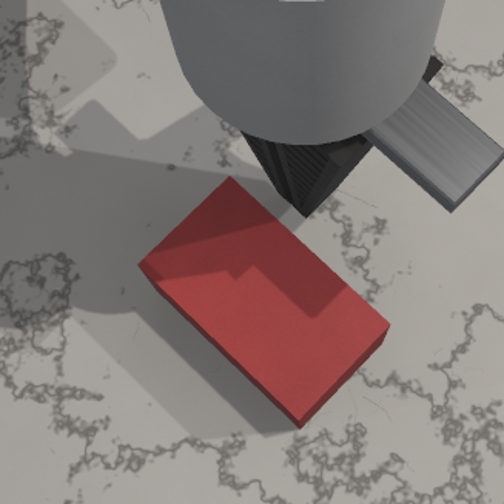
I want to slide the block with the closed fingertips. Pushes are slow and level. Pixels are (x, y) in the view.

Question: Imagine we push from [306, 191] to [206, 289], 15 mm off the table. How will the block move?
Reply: It slides, and turns counterclockwise by about 40° (seen from above).
